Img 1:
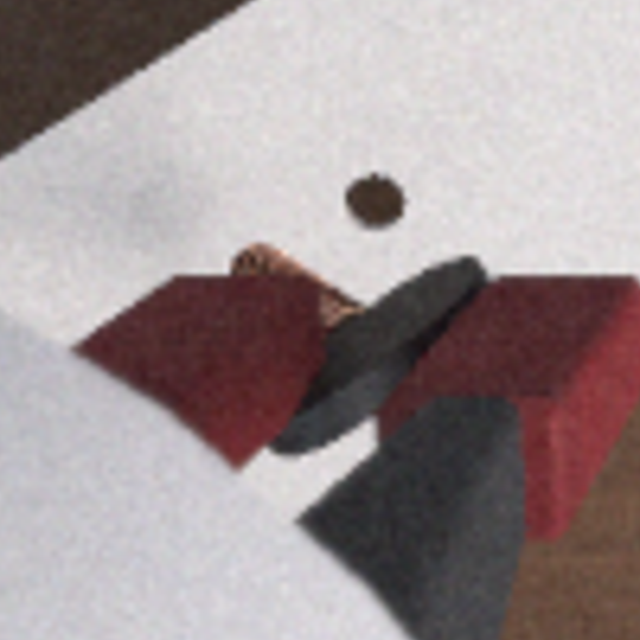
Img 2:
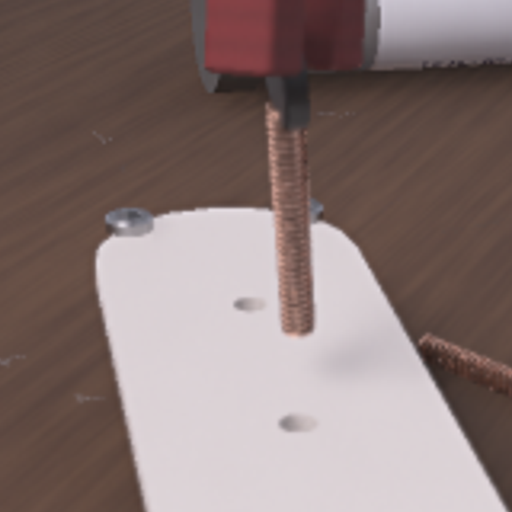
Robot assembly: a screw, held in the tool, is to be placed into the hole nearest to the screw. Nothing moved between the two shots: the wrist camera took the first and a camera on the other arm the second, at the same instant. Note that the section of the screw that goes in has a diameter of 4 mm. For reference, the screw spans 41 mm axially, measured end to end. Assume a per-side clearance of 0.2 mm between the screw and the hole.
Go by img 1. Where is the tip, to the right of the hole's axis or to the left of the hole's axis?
left
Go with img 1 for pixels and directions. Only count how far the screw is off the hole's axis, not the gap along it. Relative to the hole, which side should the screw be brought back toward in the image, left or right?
Right
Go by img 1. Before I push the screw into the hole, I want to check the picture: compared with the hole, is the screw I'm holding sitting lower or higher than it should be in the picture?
lower
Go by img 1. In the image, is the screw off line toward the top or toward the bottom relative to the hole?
Toward the bottom
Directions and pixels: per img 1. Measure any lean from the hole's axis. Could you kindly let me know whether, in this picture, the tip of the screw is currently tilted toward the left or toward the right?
The tip is tilted toward the left.
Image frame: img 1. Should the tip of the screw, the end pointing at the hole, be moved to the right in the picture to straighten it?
Yes
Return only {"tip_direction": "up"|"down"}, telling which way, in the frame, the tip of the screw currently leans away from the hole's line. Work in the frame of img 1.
{"tip_direction": "down"}
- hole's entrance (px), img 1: (374, 203)
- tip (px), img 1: (257, 270)
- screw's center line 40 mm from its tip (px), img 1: (398, 370)
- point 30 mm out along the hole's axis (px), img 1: (353, 291)
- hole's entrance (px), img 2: (298, 423)
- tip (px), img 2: (298, 328)
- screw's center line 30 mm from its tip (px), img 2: (285, 106)
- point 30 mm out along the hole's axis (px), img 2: (300, 166)
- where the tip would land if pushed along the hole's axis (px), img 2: (297, 388)
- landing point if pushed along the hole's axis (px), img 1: (267, 248)
